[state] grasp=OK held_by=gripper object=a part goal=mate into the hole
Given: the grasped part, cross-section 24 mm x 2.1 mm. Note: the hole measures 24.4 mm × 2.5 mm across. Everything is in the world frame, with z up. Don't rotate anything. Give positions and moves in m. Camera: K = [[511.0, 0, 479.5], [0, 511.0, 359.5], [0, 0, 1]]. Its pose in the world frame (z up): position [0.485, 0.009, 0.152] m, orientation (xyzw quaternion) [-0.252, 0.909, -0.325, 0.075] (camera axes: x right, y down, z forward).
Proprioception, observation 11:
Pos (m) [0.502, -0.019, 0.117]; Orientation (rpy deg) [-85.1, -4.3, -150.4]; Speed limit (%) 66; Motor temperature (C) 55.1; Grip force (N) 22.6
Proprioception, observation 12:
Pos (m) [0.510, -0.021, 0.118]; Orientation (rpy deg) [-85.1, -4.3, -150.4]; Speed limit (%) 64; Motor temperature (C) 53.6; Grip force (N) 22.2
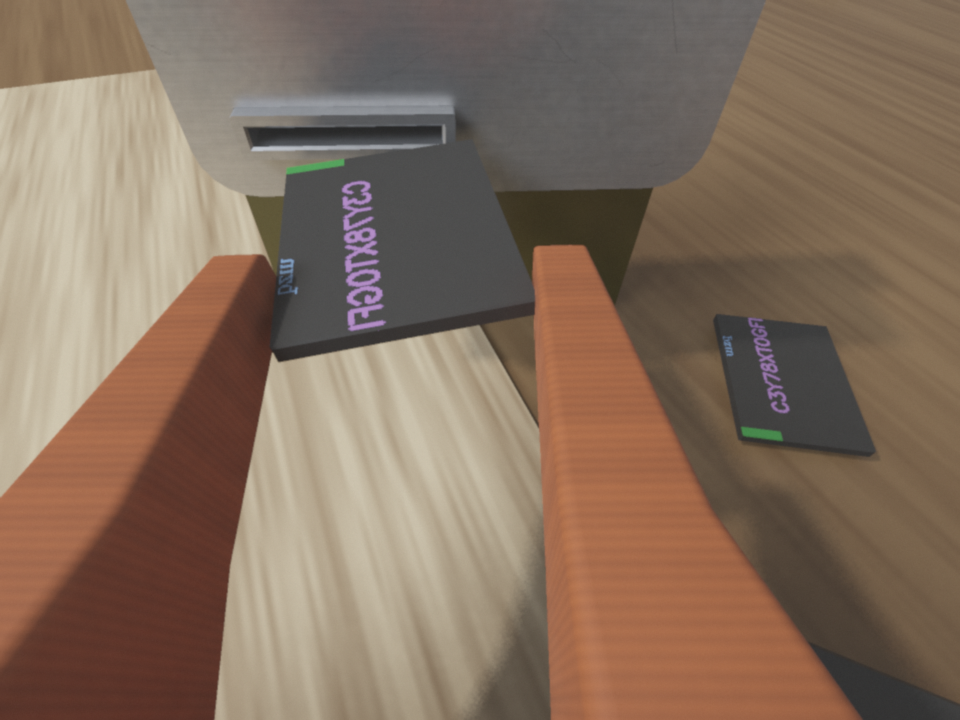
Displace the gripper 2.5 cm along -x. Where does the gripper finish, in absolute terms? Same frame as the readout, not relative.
[0.485, -0.021, 0.118]

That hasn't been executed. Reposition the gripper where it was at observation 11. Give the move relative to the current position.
[-0.008, 0.002, -0.001]

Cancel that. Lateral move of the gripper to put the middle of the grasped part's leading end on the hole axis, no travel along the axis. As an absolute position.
[0.513, -0.019, 0.120]
